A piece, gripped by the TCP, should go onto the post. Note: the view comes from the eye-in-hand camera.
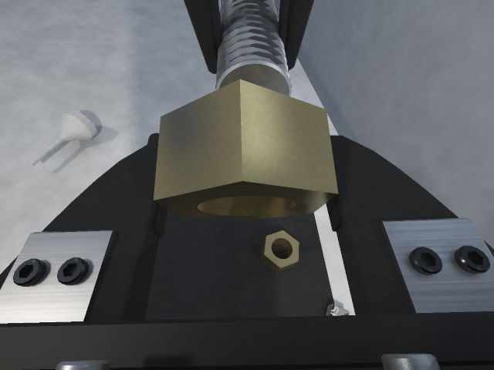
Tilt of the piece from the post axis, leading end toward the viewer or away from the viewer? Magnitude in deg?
13.7° toward
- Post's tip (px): (253, 97)
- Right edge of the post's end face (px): (289, 95)
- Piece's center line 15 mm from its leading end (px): (246, 187)
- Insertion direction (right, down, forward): [-0.02, -0.86, 0.51]
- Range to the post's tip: 7.9 cm
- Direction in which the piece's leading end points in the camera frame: [-0.03, -0.96, 0.29]
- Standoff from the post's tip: 15.3 mm
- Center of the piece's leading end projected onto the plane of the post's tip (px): (243, 97)
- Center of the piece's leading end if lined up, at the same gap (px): (255, 134)
